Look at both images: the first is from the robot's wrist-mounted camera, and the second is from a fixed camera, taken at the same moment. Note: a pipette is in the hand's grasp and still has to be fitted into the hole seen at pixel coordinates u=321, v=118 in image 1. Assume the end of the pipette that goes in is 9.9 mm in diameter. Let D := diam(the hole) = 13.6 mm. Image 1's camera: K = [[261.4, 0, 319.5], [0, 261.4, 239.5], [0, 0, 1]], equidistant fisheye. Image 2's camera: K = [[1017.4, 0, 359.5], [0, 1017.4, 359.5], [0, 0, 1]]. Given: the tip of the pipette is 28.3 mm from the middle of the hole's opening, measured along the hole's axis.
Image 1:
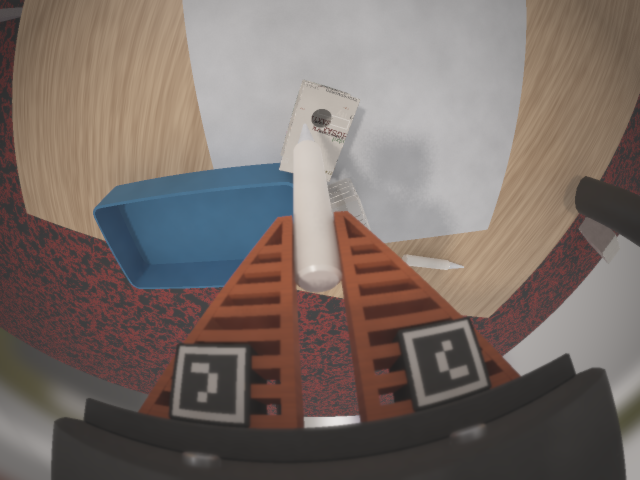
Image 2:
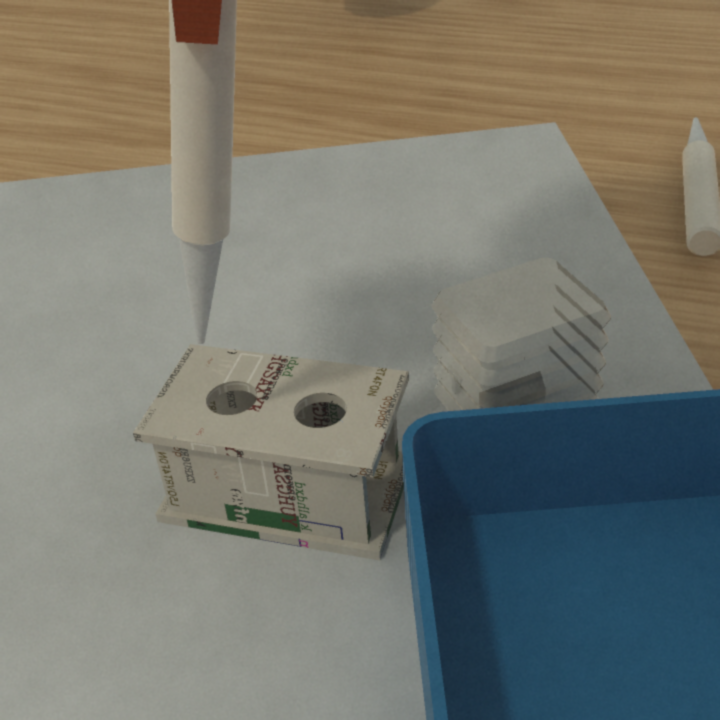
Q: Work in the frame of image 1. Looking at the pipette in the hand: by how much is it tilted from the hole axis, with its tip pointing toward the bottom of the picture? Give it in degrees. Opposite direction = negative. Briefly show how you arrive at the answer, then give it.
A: Tip at [305, 125]
50 mm back along its center line: [309, 175]
If it were straight, that would be at [312, 155]
The difference has a component of 20.6 px toward the bottom of the picture
At about 2.44 px/mm, that's 20.6 / 2.44 = 8.4 mm
Its back end leans asin(8.4 / 50) = 10° that way, so its tip points toward the top of the picture
Answer: -10

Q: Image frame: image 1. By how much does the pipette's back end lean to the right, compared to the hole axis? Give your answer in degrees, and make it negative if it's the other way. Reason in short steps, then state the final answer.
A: Tip at [305, 125]
50 mm back along its center line: [309, 175]
If it were straight, that would be at [312, 155]
The difference has a component of 3.2 px to the left
At about 2.67 px/mm, that's 3.2 / 2.67 = 1.2 mm
Its back end leans asin(1.2 / 50) = 1° that way, so its tip points to the right
Answer: -1

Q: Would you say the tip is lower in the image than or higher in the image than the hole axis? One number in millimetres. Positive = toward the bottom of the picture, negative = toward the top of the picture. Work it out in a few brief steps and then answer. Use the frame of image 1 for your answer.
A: Tip at [305, 125], hole at [321, 118]
Gap along the axis ≈ 28.3 mm
Pushed straight in, it lands at [302, 115]
Its miss has a component of 3.8 px toward the top of the picture
Scale that way ≈ 1.48 px/mm
Offset = 3.8 / 1.48 = 2.6 mm
Answer: -2.6
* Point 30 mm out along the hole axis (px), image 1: [328, 129]
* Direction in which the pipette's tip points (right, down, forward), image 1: [-0.08, -0.74, 0.67]
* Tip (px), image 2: [200, 341]
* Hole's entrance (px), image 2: [231, 397]
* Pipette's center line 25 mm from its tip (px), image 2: [201, 252]
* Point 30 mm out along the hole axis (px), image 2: [214, 304]
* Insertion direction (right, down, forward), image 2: [0.06, 0.78, 0.62]
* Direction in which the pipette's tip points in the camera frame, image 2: [-0.11, 0.77, 0.63]
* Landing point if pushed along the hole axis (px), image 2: [218, 430]
